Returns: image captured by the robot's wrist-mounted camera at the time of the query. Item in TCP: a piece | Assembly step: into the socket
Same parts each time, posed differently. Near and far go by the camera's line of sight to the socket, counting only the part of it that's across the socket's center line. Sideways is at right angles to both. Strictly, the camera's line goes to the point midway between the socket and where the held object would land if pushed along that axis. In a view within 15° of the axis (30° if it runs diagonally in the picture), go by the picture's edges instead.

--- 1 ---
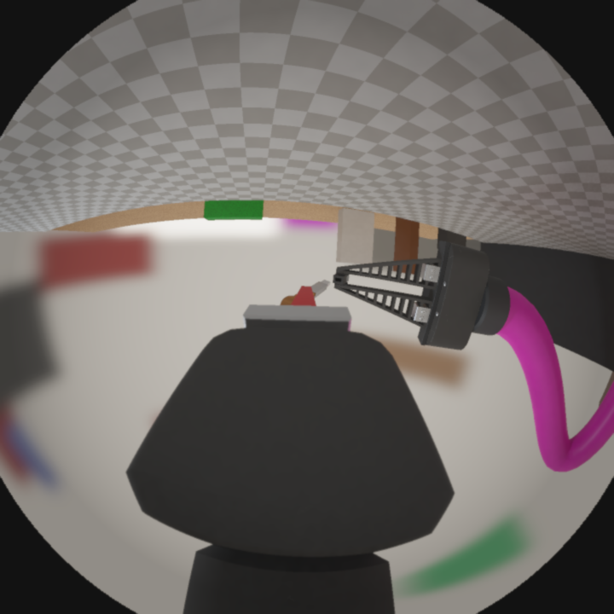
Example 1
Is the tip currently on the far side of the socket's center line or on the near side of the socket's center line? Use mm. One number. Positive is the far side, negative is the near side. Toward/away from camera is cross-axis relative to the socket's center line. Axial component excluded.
1.1
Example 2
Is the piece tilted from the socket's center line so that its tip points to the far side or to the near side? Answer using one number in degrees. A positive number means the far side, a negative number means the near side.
-2.0
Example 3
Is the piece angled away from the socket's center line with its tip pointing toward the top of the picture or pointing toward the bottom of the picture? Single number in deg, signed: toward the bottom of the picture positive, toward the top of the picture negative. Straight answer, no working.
-2.6
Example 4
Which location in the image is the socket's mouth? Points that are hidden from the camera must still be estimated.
(338, 279)
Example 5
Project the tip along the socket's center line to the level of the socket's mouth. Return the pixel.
(335, 277)
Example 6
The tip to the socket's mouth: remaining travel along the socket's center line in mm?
Unclear at this size: roughly 15 to 40 mm. A closer look would help.

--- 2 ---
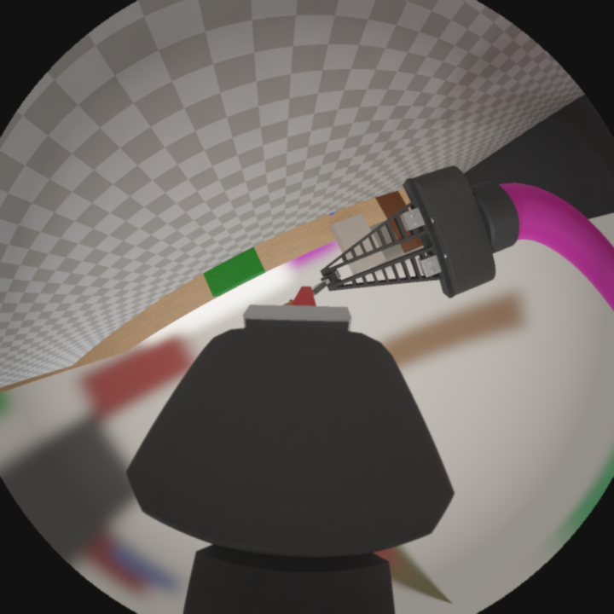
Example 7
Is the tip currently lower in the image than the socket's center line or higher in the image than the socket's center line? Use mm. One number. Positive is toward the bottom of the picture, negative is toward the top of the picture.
0.1
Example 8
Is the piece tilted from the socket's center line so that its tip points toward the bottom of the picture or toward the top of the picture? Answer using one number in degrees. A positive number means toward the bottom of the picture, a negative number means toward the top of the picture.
0.0
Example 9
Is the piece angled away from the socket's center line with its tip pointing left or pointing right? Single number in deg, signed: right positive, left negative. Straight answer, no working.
0.0
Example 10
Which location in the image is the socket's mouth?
(327, 280)
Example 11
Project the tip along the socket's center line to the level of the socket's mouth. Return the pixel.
(327, 280)
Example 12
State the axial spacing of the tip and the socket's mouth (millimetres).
2.5 mm

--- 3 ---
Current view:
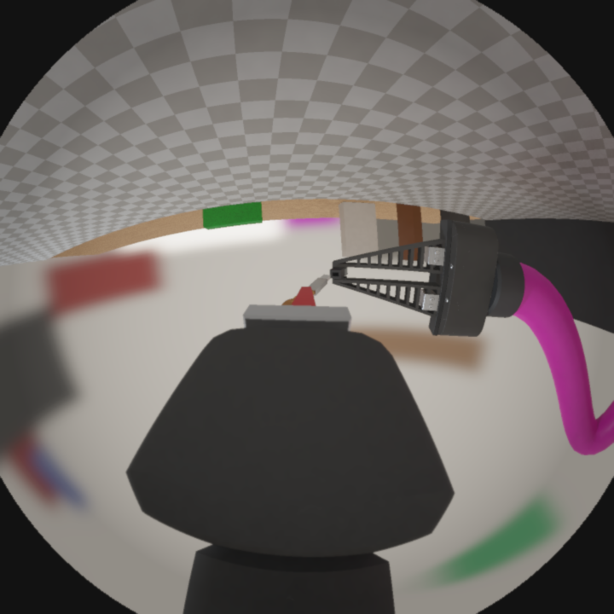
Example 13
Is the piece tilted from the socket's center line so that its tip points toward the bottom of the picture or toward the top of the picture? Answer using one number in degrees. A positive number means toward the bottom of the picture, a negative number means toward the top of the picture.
-7.1
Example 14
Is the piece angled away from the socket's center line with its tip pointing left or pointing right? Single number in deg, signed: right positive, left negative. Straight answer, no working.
-0.6
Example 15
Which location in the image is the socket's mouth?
(335, 274)
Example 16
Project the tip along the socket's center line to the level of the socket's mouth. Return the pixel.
(331, 273)
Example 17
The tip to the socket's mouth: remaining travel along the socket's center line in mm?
Unclear at this size: roughly 0 to 23 mm. A closer look would help.

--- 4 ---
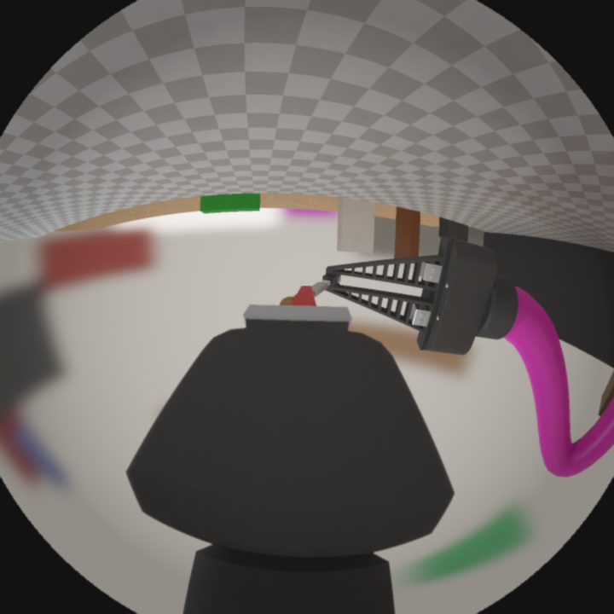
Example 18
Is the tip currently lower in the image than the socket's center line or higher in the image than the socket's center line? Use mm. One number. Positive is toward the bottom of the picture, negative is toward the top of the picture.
0.0
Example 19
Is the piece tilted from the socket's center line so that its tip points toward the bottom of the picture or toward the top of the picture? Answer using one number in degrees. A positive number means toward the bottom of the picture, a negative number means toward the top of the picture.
0.0
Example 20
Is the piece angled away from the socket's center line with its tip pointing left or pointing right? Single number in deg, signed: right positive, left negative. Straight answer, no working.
0.0
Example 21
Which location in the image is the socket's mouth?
(328, 281)
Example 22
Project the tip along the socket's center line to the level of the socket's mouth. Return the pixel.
(328, 281)
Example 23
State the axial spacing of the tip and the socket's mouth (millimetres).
2.7 mm
